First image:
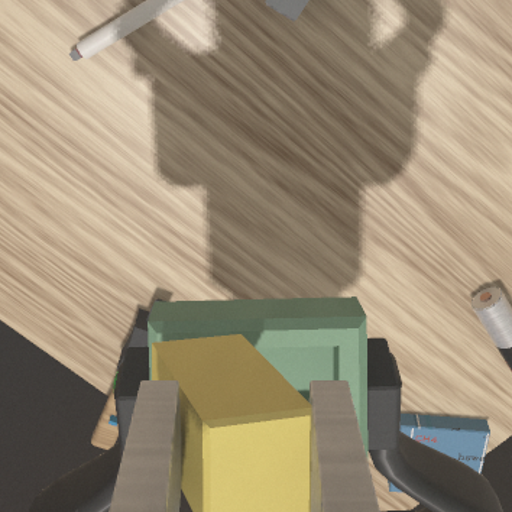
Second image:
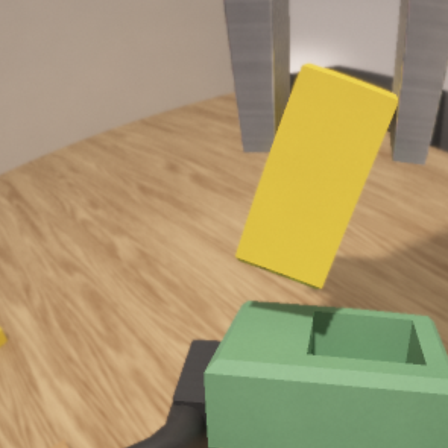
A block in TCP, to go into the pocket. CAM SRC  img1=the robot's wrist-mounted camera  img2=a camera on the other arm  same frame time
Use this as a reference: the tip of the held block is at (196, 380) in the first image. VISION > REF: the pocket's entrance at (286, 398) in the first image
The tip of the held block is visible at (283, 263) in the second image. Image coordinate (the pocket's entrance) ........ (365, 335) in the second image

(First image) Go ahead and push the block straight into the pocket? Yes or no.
No. Tilt the block's tail end 17° left, pivoting on its tip. Move the block 0.016 m right and 0.007 m farther from the camera. Then slide it straight in.
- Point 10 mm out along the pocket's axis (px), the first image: (289, 419)
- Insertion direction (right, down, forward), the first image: [-0.01, -0.12, 0.99]
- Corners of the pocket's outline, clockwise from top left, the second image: (314, 311), (412, 320), (426, 365), (306, 354)
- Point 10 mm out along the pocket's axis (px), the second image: (371, 281)
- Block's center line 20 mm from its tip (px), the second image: (321, 160)
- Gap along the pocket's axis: 0.010 m
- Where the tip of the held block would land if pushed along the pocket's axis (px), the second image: (281, 313)
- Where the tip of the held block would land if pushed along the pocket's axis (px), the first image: (198, 362)

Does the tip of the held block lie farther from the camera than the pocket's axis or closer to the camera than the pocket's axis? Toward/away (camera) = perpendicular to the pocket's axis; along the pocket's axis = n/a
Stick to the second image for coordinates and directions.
Farther
